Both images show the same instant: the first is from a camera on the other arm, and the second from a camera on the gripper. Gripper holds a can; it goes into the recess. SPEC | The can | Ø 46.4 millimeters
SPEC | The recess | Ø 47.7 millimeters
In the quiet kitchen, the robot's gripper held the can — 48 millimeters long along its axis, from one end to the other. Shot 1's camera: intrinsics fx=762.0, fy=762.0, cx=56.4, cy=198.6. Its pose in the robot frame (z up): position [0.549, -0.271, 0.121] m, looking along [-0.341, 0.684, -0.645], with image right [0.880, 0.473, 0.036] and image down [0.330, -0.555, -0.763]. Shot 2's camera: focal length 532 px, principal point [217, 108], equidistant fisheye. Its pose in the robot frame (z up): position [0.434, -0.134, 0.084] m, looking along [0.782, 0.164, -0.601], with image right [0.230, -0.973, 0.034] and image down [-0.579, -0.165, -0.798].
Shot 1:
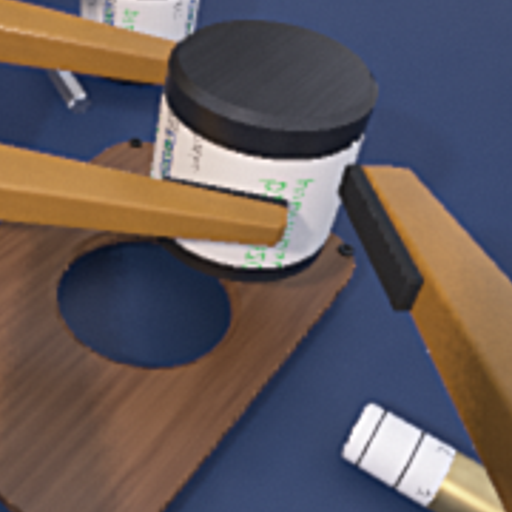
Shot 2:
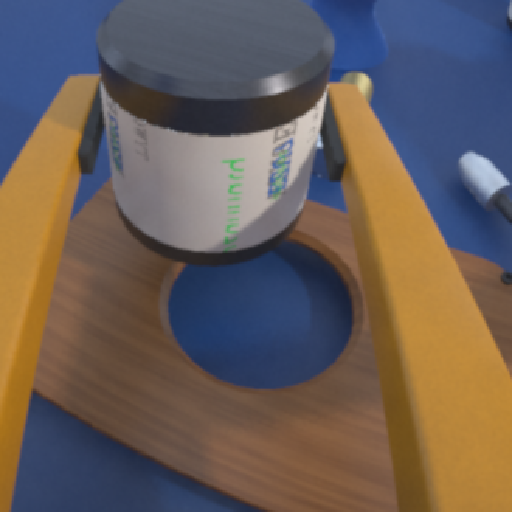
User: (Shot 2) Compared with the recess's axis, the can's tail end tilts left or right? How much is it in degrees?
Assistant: 0°
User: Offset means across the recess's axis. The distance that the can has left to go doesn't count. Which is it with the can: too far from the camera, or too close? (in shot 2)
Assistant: Too far from the camera, 18 mm.
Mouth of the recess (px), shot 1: [145, 292]
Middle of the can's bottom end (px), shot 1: [233, 224]
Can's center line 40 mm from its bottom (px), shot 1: [265, 95]
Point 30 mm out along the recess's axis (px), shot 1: [158, 208]
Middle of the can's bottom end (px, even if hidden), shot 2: [209, 195]
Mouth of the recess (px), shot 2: [263, 300]
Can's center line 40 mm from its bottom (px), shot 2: [214, 57]
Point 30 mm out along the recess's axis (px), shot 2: [277, 223]
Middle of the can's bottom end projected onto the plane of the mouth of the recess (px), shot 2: [208, 240]
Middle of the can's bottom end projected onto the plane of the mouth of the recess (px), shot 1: [221, 271]
